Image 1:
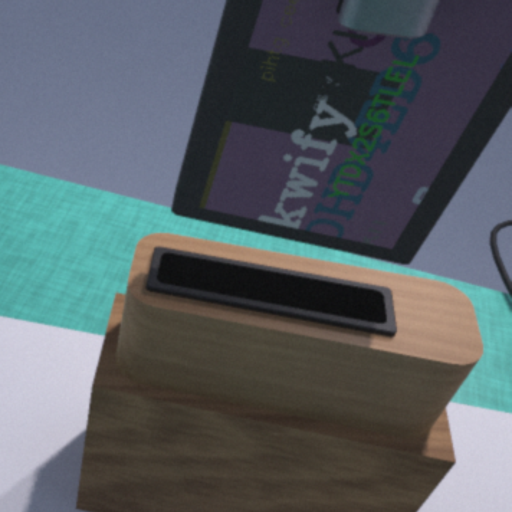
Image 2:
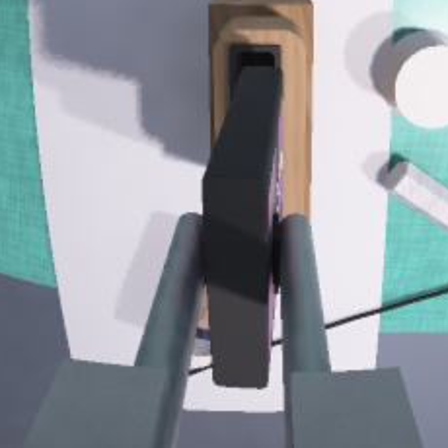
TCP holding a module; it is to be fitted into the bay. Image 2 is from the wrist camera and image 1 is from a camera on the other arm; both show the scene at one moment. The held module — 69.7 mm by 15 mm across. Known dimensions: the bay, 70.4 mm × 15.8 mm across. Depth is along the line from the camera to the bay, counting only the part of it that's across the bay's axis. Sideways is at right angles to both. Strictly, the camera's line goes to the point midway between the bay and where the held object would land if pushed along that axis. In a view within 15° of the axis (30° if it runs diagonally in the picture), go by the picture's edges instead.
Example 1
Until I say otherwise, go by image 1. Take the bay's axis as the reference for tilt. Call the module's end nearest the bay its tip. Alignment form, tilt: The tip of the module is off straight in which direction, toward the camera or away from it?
The tip is off straight by 2.9° away from the camera.
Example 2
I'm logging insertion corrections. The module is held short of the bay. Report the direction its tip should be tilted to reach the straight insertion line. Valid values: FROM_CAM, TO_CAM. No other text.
TO_CAM
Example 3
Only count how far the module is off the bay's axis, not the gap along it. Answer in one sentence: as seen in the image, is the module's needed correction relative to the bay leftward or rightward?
Its needed correction is rightward.
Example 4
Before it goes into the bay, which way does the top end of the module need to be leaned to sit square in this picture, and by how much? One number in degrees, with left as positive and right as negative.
3.6°
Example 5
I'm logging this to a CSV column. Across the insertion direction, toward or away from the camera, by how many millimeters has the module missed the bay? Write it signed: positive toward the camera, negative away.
-3.1
